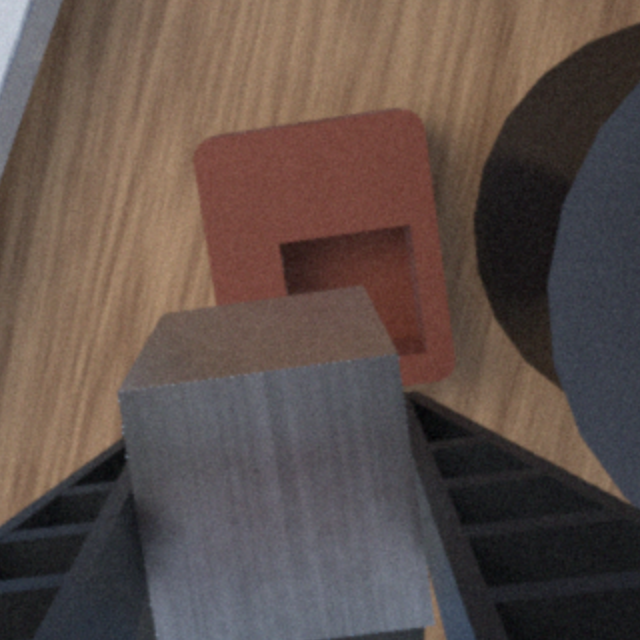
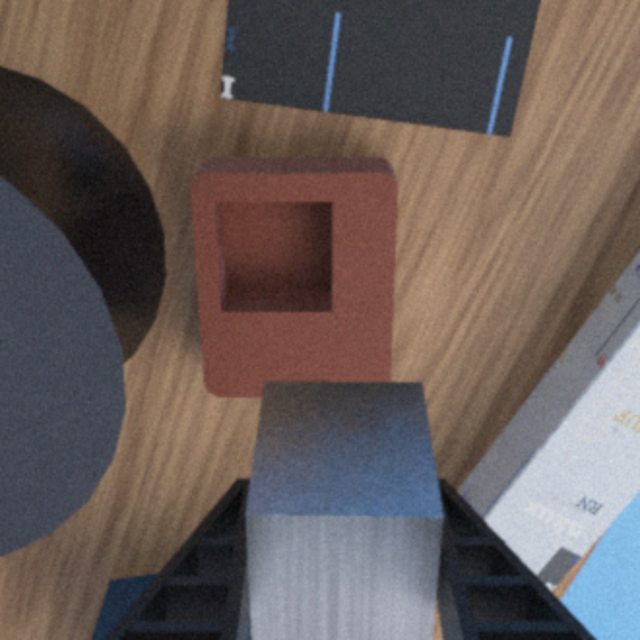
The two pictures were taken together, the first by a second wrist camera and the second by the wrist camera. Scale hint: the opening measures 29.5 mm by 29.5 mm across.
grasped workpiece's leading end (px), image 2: [341, 448]
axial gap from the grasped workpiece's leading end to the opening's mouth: 85.2 mm
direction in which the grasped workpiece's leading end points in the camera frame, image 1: [0.03, -0.09, 1.00]

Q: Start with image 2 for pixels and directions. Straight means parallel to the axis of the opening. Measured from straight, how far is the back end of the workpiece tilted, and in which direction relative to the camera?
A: 2°, away from the camera
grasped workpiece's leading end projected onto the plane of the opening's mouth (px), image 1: [279, 278]
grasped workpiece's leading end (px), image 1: [276, 397]
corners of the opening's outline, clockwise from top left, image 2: [214, 201], [333, 201], [332, 312], [221, 312]
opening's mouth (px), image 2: [275, 258]
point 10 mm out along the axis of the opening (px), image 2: [273, 272]
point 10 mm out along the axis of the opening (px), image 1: [356, 308]
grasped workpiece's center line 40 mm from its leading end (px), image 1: [276, 508]
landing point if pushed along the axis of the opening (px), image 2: [336, 284]

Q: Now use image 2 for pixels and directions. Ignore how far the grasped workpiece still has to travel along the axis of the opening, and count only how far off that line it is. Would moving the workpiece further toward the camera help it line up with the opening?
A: Yes

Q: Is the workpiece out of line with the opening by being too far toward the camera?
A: No
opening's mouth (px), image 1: [353, 298]

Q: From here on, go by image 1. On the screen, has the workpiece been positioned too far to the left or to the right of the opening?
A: It has been positioned too far to the left.

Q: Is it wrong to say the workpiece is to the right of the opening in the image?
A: Yes
